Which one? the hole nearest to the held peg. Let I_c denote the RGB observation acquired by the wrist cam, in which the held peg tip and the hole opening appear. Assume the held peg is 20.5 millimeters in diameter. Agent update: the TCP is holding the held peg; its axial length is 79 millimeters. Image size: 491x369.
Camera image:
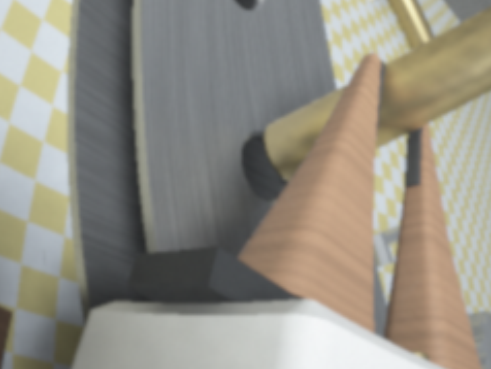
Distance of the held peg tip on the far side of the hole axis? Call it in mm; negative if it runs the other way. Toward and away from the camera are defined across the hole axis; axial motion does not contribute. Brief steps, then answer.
Tip at [281, 156], hole at [267, 167]
Gap along the axis ≈ 5.1 mm
Pushed straight in, it lands at [268, 159]
Its miss has a component of 3.9 px away from the camera
Scale that way ≈ 1.92 px/mm
Offset = 3.9 / 1.92 = 2.0 mm
Final answer: +2.0
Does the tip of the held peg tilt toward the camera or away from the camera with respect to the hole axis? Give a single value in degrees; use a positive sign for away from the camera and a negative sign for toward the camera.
-6
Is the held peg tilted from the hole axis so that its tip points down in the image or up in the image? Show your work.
Tip at [281, 156]
50 mm back along its center line: [424, 84]
If it were straight, that would be at [429, 106]
The difference has a component of 23.4 px up in the image
At about 3.65 px/mm, that's 23.4 / 3.65 = 6.4 mm
Its tail end leans asin(6.4 / 50) = 7° that way, so its tip points down in the image
Final answer: down
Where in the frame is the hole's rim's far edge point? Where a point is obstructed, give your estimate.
[285, 161]
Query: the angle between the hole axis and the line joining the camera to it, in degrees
53°
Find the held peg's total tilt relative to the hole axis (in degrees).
10°
